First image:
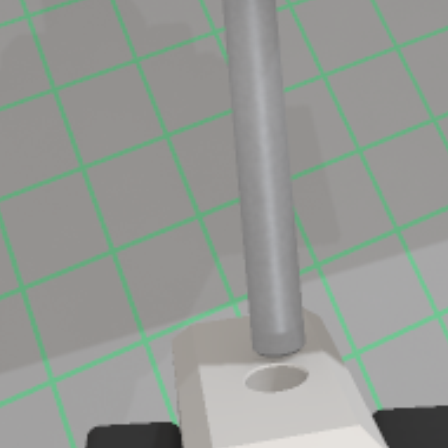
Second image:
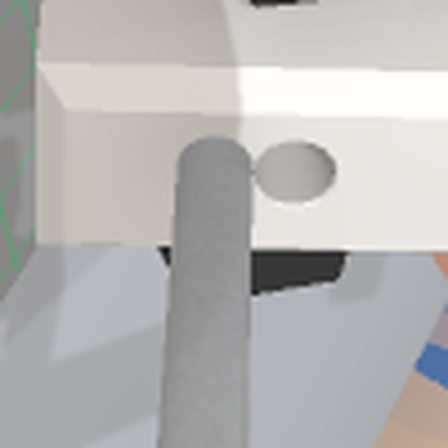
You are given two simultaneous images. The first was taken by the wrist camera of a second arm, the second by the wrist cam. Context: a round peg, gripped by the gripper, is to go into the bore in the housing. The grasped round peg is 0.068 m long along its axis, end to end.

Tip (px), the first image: (279, 348)
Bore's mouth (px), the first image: (275, 377)
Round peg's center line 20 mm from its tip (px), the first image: (263, 166)
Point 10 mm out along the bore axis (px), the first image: (267, 282)
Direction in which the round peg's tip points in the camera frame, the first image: [0.09, 1.00, -0.01]
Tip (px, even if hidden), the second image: (215, 162)
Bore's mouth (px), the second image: (294, 174)
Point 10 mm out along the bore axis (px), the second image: (302, 269)
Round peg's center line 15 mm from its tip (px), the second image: (208, 306)
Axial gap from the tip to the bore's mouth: 0.3 mm
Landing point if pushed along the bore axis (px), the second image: (215, 160)
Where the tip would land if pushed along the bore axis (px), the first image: (279, 351)

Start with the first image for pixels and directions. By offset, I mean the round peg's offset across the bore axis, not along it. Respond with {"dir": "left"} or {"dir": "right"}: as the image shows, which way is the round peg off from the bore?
{"dir": "right"}

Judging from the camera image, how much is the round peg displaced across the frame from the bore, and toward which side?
0.6 mm toward the right

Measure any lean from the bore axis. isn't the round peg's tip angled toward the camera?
yes

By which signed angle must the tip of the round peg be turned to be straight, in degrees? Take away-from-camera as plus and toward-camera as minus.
+2.9°

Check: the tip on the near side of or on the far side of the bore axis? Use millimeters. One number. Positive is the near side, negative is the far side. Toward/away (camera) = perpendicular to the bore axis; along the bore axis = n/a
-6.4

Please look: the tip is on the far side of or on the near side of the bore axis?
Far side

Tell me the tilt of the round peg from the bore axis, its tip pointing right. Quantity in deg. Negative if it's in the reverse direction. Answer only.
-0.3

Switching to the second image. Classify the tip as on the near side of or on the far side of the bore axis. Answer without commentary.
Near side

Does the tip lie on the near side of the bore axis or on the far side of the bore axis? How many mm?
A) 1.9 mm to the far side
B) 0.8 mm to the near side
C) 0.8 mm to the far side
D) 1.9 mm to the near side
D

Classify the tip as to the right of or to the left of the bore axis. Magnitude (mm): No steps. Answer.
6.1 mm left

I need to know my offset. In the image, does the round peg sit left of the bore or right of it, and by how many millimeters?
Left of it, 6.1 mm
